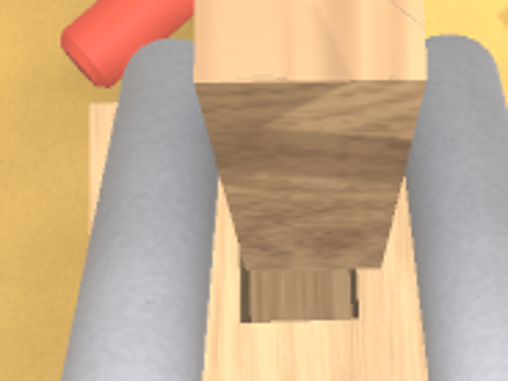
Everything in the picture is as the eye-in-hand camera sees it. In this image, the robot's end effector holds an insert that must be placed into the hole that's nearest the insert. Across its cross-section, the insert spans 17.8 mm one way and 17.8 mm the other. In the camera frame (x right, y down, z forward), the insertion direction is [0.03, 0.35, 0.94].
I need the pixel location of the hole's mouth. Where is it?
(297,261)
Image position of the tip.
(312,202)
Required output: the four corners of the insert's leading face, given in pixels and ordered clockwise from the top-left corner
(245,137), (377,135), (381,269), (245,270)
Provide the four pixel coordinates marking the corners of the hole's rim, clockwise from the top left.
(237,205), (353,201), (359,319), (240,323)
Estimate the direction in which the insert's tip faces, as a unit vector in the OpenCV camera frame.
[0.03, 0.35, 0.94]
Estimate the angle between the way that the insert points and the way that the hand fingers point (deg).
42
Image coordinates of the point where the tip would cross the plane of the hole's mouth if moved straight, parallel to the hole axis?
(313,263)
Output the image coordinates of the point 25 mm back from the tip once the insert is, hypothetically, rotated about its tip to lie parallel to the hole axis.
(311,165)
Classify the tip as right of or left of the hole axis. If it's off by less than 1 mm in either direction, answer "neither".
right
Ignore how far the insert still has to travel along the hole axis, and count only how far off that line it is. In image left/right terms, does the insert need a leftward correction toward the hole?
Yes
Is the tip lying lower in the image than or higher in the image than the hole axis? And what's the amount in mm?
0.3 mm lower
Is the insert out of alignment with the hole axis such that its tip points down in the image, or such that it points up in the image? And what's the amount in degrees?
0°
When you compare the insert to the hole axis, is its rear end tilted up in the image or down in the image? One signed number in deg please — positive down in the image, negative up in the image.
0
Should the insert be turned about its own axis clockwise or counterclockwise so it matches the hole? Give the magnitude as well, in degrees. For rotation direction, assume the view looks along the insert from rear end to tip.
1° counterclockwise
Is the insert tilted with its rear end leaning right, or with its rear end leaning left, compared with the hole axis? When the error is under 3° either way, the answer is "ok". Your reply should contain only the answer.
ok
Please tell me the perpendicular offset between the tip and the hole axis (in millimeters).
2.6
